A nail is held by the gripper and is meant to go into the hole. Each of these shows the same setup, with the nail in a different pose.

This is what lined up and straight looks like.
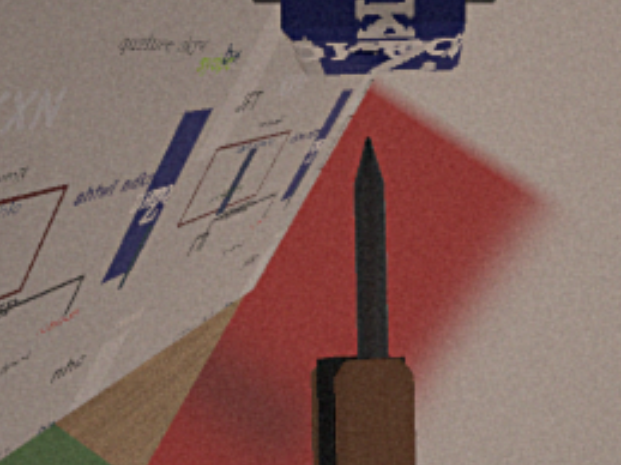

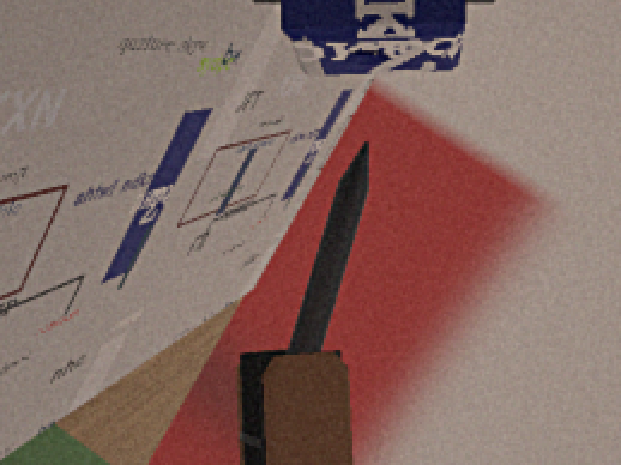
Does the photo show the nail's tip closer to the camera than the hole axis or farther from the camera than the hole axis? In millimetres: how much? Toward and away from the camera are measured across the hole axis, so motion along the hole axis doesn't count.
1 mm closer

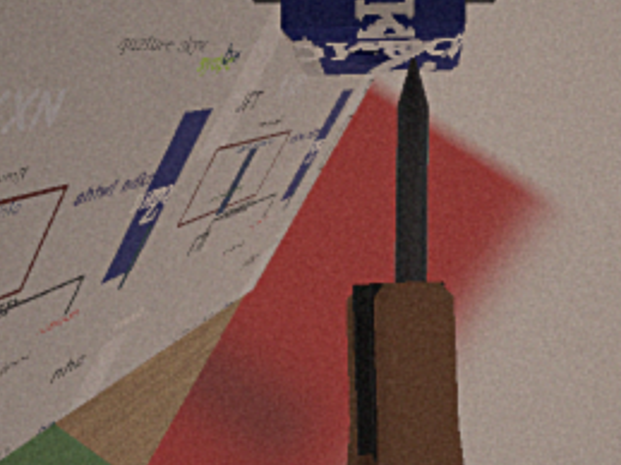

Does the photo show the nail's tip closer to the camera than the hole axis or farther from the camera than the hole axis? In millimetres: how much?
3 mm closer

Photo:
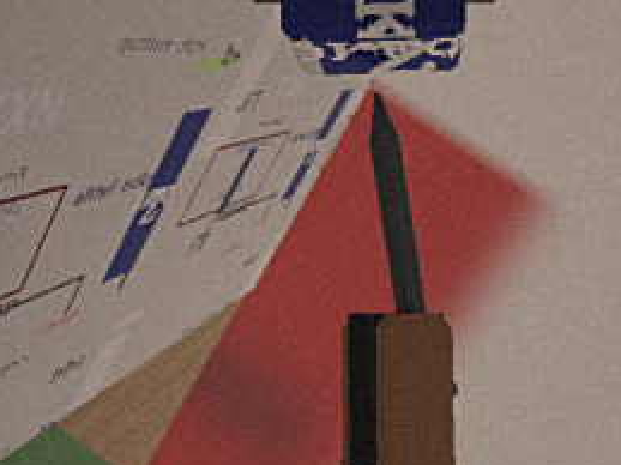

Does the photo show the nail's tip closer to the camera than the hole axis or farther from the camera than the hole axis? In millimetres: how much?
3 mm closer

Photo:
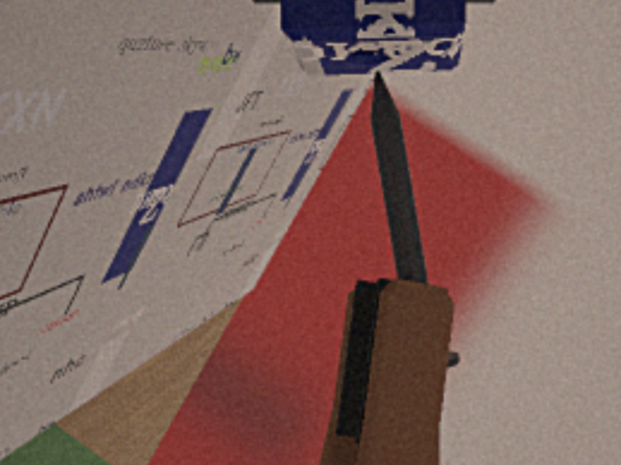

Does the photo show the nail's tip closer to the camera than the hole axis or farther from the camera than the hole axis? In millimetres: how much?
2 mm farther
